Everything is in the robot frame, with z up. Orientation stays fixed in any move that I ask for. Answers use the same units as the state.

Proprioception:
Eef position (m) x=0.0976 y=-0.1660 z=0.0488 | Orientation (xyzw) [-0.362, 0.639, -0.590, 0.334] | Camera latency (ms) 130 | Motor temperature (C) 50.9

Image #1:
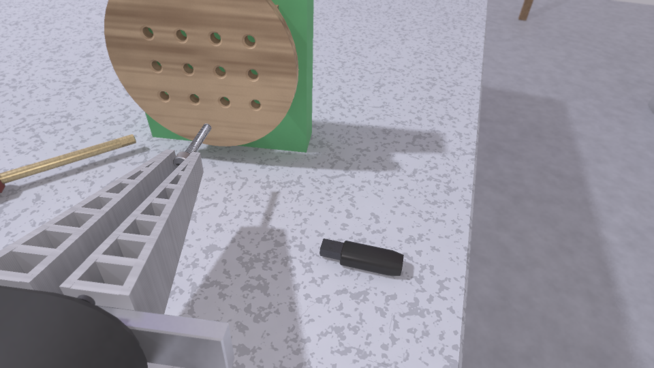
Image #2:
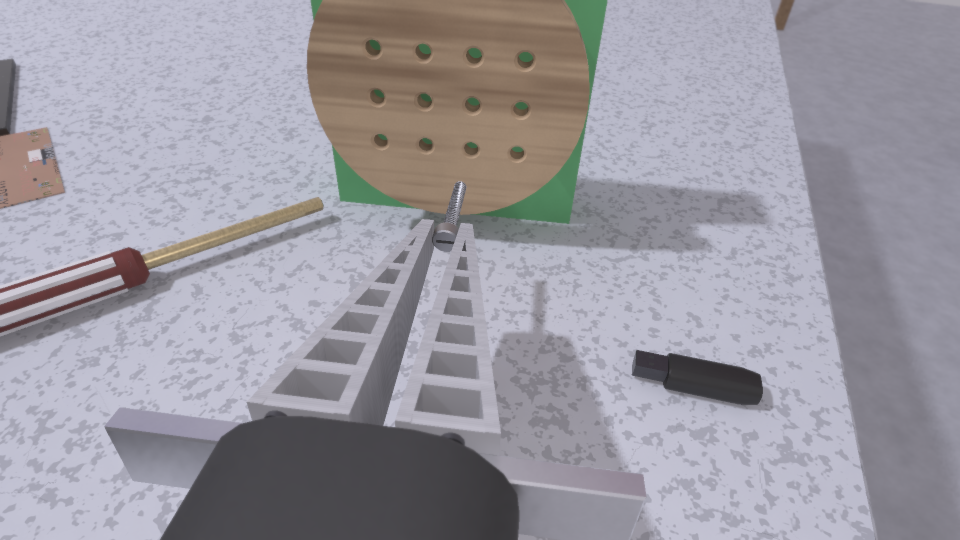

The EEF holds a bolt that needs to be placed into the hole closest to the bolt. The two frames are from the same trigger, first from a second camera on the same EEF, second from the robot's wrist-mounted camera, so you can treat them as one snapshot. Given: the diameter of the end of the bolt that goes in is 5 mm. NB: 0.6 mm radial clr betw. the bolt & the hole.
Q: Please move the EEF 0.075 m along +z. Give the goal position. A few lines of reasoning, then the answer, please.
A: Now at x=0.0976 y=-0.1660 z=0.0488
Move by x=0.0000 y=0.0000 z=0.0750
x: 0.0976 + 0.0000 = 0.0976
y: -0.1660 + 0.0000 = -0.1660
z: 0.0488 + 0.0750 = 0.1238
So: x=0.0976 y=-0.1660 z=0.1238
